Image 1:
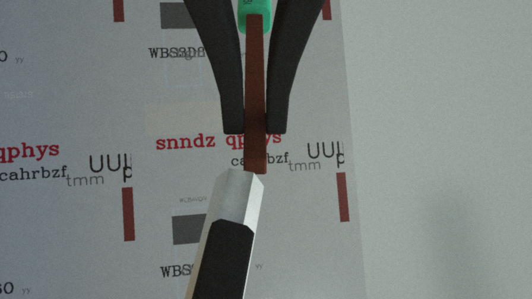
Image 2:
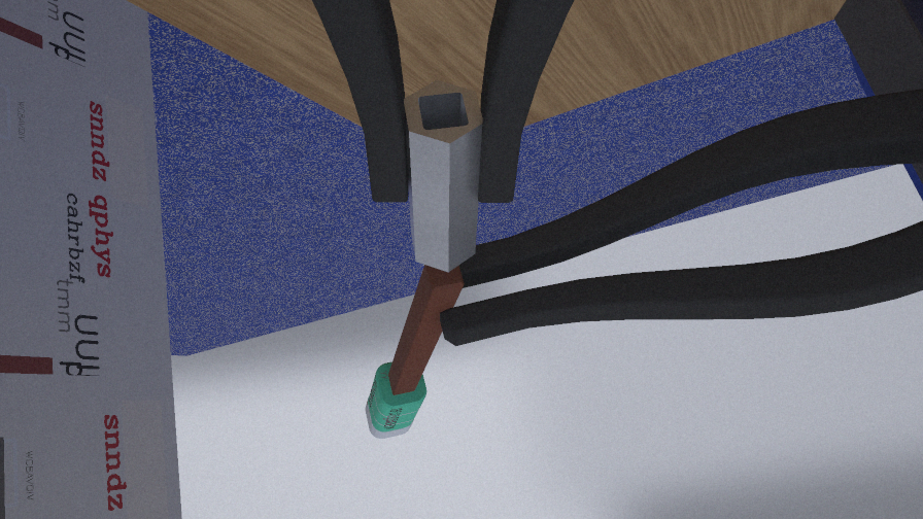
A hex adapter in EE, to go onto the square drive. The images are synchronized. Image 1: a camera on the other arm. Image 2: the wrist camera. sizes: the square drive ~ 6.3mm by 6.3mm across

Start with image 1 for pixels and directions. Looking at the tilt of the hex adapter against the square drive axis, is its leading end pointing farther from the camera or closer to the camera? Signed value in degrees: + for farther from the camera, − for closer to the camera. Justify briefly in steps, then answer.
Leading end at [240, 181]
10 mm back along its center line: [233, 213]
If it were straight, that would be at [239, 211]
The difference has a component of 2.9 px farther from the camera
At about 2.4 px/mm, that's 2.9 / 2.4 = 1.2 mm
Its back end leans asin(1.2 / 10) = 7° that way, so its leading end points closer to the camera
Final answer: -7
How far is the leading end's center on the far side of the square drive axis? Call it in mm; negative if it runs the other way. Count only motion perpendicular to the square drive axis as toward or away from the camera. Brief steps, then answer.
Image 1: leading end at [240, 181], square drive at [255, 168]
Image 2: leading end at [442, 244], square drive at [445, 272]
Let g be the gap along the axis, d the offset away from image 1's camera, and s the offset to the right in image 1
s ≈ -3.9 mm
In image 1 it looks 3.4 mm out along the axis: 0.74 g + 0.67 d + 0.01 s = 3.4
In image 2 it looks 4.7 mm out along the axis: 0.43 g - 0.49 d - 0.76 s = 4.7
Solving: g = 4.4 mm, d = 0.3 mm
Final answer: 0.3
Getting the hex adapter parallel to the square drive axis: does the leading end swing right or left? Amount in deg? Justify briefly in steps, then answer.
Leading end at [240, 181]
10 mm back along its center line: [233, 213]
If it were straight, that would be at [239, 211]
The difference has a component of 6.5 px left
At about 4.01 px/mm, that's 6.5 / 4.01 = 1.6 mm
Its back end leans asin(1.6 / 10) = 9° that way, so its leading end points right
Final answer: left, 9 deg
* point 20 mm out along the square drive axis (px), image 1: [255, 230]
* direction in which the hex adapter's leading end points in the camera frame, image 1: [0.15, -0.78, 0.60]
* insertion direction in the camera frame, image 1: [-0.02, -0.72, 0.70]
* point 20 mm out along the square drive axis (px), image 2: [463, 225]
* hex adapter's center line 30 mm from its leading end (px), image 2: [443, 138]
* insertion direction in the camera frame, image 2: [-0.18, 0.41, 0.89]
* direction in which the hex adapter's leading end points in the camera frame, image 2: [-0.02, 0.53, 0.85]
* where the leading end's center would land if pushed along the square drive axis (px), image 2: [439, 254]
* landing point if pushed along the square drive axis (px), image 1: [240, 168]
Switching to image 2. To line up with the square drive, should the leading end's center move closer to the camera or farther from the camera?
closer
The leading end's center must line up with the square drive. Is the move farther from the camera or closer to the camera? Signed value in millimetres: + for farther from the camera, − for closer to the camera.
-3.2
